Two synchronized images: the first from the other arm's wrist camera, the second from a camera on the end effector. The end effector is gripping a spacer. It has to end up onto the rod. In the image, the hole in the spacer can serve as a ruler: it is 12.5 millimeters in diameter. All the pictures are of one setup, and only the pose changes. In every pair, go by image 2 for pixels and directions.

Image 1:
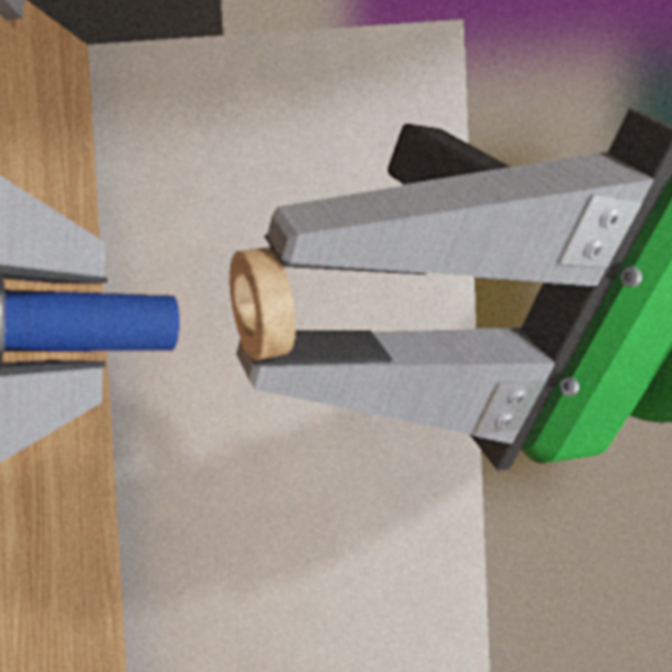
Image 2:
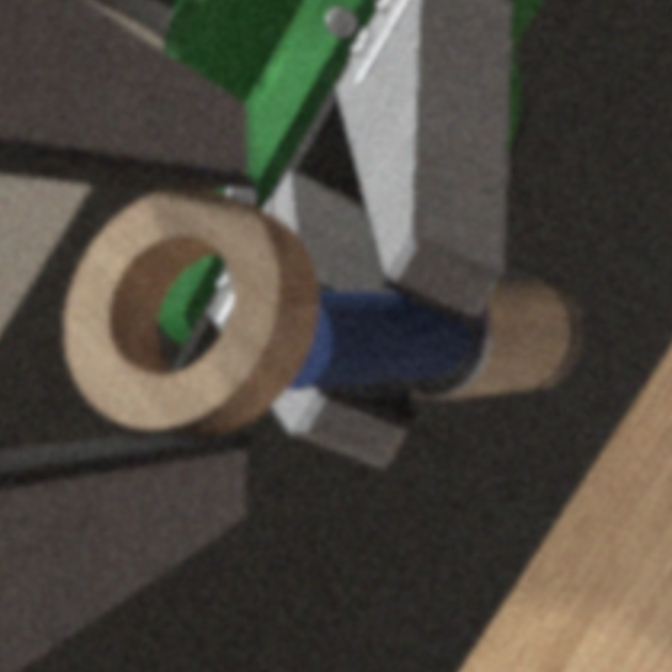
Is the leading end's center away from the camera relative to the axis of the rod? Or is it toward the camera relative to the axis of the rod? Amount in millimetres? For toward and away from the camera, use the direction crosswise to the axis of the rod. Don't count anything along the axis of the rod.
toward, 2.9 mm

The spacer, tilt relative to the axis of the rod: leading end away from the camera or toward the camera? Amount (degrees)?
away, 2°

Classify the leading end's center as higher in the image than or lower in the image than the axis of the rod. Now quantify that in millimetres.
higher, 2.3 mm

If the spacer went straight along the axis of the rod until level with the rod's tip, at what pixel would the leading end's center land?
(313, 317)

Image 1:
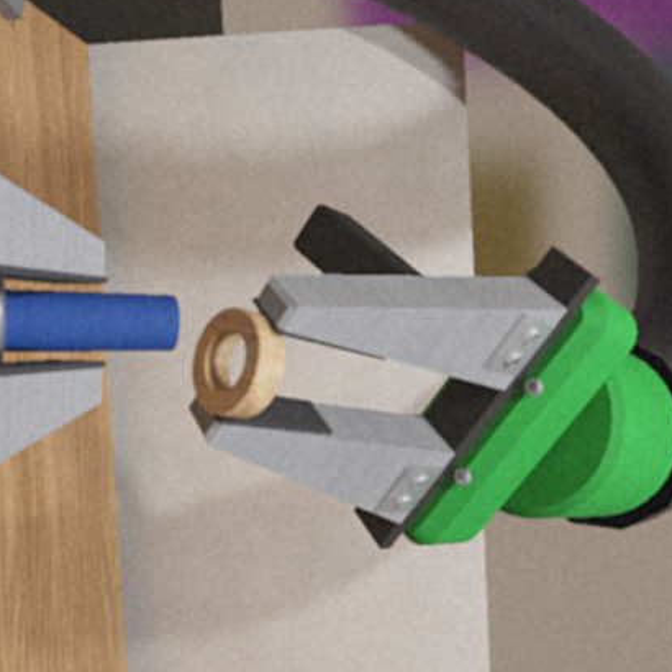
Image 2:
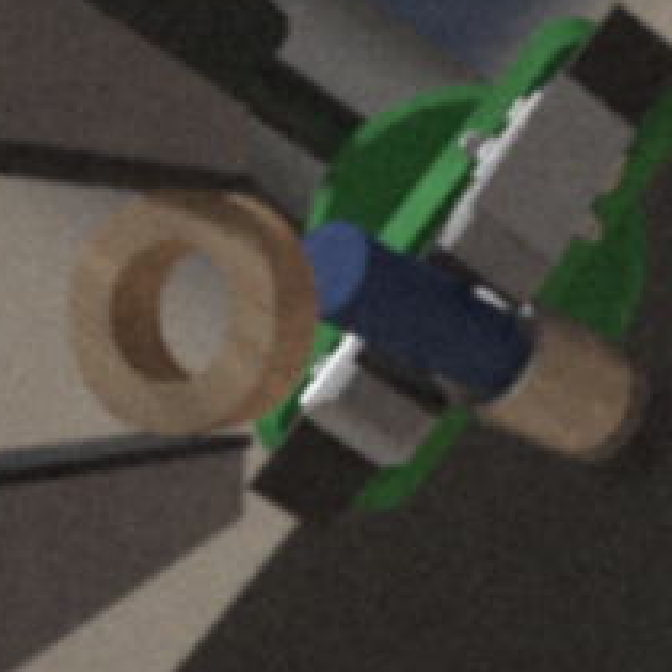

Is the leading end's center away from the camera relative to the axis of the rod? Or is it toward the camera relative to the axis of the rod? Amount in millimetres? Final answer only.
toward, 2.6 mm

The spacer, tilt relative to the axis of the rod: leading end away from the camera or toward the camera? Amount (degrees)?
away, 15°

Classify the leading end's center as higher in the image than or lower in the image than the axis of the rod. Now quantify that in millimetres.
lower, 7.9 mm

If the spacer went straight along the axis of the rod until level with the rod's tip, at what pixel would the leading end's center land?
(304, 347)

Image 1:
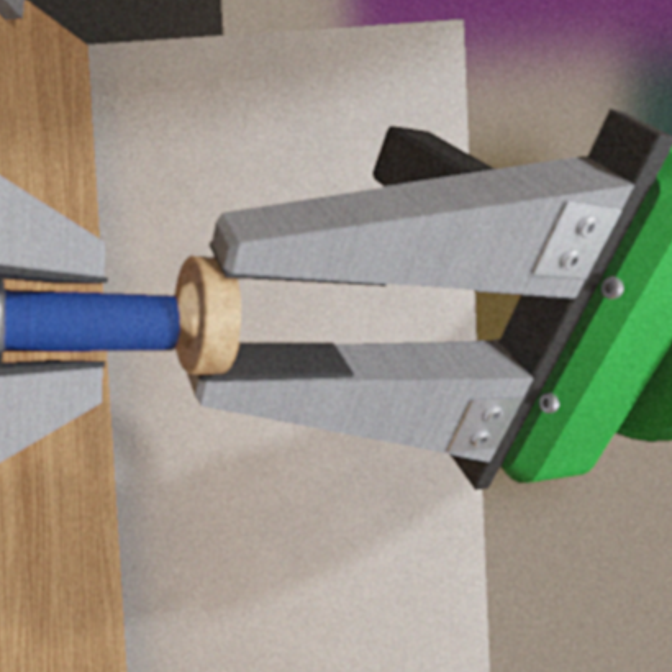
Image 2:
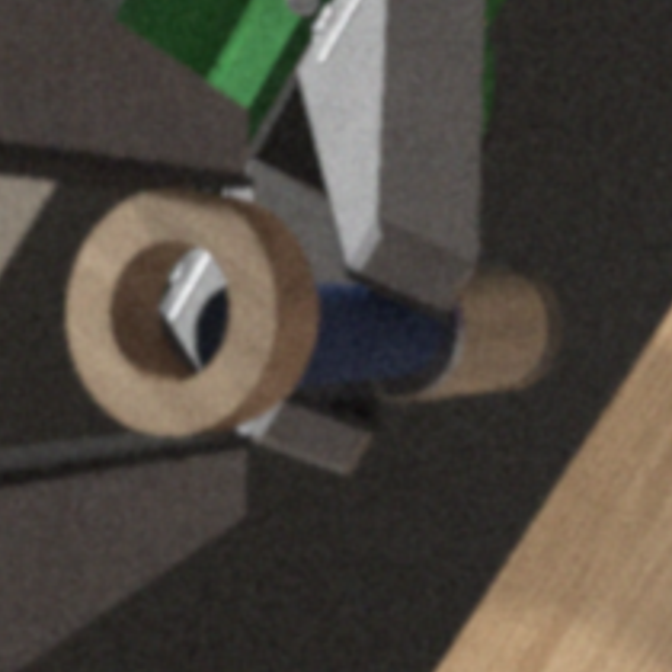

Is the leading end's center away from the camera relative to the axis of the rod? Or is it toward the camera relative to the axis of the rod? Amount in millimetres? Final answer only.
away, 0.6 mm

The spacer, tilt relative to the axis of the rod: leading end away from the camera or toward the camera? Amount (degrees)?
0°

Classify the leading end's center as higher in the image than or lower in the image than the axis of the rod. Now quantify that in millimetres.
higher, 2.4 mm

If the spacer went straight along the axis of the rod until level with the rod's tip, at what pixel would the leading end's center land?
(233, 311)
